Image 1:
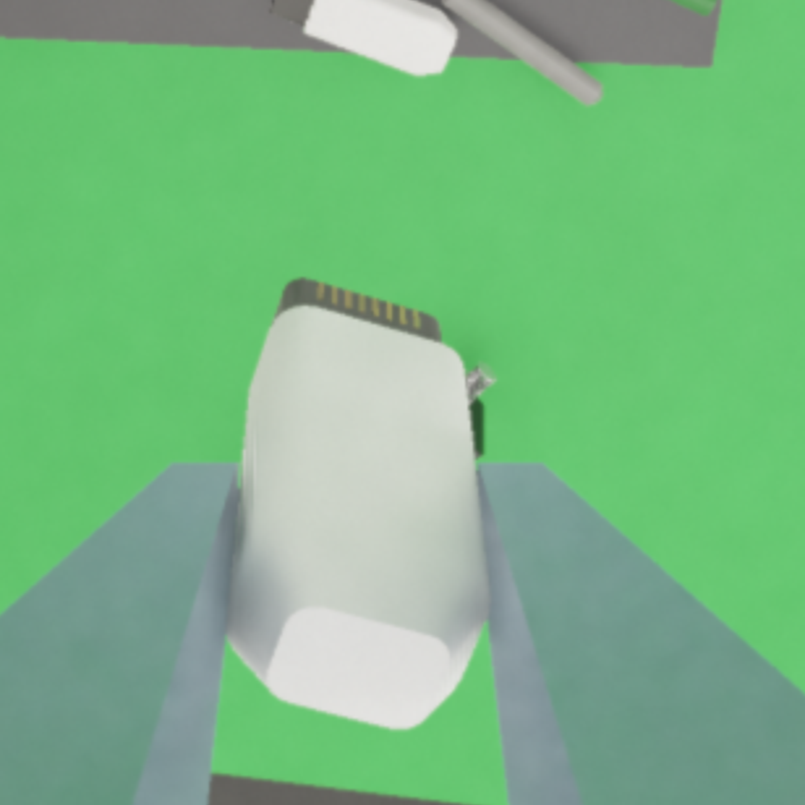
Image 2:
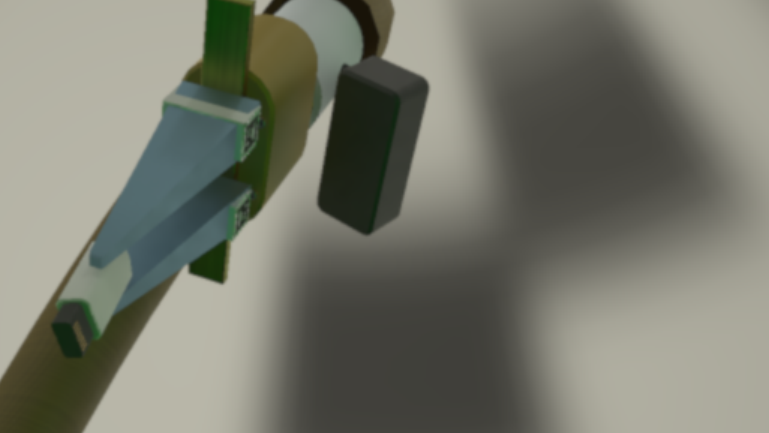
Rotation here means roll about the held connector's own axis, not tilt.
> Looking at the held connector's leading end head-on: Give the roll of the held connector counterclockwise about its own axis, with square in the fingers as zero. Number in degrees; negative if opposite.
18

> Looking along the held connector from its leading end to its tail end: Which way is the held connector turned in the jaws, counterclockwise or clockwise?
counterclockwise

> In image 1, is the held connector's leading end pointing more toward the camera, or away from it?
away

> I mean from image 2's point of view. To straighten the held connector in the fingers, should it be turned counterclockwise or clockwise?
clockwise

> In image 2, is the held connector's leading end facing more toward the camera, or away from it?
toward

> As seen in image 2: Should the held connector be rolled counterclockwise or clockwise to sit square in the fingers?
clockwise
